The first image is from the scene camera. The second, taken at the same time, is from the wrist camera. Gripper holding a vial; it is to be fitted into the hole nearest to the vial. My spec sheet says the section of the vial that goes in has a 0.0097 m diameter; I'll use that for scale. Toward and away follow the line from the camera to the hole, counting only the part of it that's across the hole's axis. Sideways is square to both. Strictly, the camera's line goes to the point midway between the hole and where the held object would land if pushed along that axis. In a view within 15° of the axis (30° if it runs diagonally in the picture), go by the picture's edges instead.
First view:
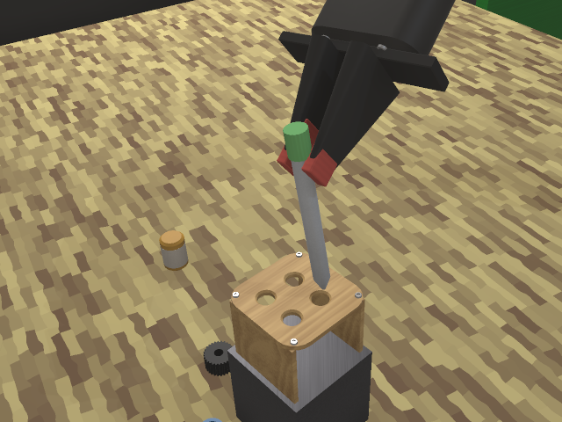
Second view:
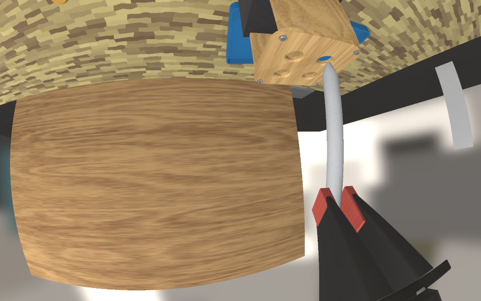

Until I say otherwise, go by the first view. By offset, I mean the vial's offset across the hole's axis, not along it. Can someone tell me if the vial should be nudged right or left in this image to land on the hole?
It should be nudged left.

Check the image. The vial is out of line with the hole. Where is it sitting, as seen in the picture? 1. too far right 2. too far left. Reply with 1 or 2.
1

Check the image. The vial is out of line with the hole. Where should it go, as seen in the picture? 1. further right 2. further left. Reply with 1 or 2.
2

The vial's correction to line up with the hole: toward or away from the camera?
Toward

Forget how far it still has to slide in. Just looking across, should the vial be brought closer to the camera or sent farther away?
closer

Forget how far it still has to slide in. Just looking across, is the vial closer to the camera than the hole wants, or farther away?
farther away

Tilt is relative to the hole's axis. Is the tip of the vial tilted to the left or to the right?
The tip is tilted to the right.
